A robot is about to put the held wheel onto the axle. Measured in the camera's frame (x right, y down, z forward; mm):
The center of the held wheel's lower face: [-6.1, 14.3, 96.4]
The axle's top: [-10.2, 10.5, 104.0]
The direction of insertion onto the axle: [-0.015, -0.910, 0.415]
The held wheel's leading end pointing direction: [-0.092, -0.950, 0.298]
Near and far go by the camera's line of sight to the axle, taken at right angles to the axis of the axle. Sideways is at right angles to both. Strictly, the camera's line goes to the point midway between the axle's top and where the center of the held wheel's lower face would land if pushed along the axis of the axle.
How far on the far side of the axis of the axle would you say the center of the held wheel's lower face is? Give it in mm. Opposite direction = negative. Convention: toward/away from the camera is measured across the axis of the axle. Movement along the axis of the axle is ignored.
-5.7
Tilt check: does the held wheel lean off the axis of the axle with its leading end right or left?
left
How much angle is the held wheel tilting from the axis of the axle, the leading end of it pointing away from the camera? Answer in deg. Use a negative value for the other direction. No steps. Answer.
-7
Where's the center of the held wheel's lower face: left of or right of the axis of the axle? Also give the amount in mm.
right, 3.6 mm
